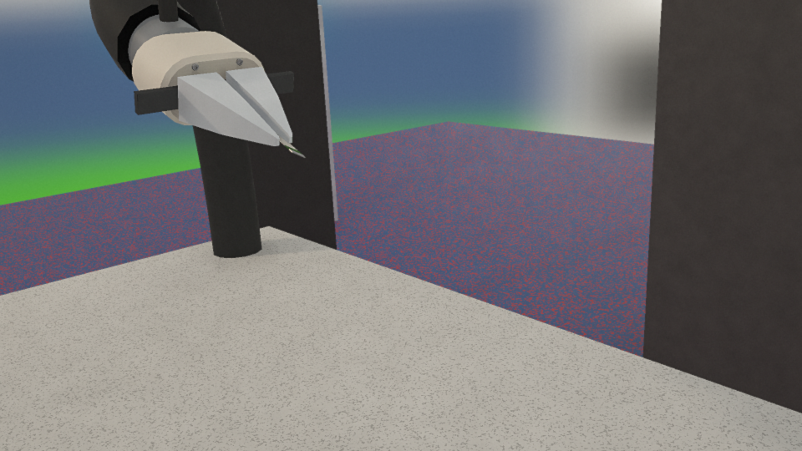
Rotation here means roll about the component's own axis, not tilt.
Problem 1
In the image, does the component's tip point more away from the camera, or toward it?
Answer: toward
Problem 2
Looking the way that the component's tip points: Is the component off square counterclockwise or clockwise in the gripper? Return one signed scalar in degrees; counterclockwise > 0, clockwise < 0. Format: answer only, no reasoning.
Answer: 29.9
